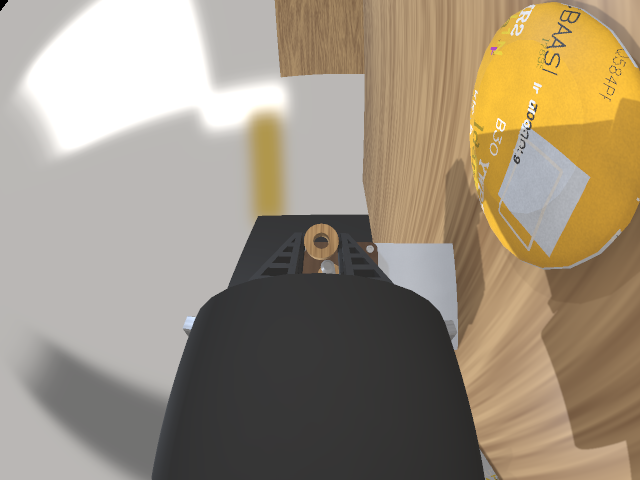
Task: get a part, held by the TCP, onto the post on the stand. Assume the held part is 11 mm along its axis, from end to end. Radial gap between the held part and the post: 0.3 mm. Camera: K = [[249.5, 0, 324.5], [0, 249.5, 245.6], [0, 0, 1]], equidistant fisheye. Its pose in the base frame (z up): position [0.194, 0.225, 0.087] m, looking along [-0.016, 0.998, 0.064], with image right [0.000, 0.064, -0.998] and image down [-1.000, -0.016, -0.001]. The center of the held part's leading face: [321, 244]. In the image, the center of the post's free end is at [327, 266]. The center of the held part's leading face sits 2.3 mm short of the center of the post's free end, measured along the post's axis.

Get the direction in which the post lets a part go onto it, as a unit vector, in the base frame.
[-0.28, 0.96, 0.00]
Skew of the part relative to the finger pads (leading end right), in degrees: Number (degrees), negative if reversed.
0
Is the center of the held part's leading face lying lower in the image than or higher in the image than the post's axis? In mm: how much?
Higher, 11.0 mm
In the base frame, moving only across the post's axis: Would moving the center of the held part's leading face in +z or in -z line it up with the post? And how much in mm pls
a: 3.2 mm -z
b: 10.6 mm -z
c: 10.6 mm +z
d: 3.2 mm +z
a
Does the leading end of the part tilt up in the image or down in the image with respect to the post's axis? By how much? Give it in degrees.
Up, 8°
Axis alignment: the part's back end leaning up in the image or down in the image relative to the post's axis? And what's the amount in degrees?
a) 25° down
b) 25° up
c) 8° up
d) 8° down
d
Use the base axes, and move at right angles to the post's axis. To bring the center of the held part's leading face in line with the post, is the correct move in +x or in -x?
-x
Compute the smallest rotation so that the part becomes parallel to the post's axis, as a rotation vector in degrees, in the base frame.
[-4, -1, 8]
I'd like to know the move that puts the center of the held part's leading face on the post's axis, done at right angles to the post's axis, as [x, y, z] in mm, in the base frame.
[-10.5, -3.1, -3.2]
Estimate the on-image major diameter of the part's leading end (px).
32 px
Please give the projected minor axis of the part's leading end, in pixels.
31 px
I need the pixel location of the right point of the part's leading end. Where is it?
[337, 243]
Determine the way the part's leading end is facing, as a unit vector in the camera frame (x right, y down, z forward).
[-0.02, 0.14, 0.99]
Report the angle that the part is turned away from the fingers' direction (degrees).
47°
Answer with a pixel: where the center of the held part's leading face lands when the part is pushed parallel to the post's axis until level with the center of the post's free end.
[321, 245]
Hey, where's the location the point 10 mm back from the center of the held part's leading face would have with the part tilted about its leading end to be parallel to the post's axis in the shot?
[319, 238]
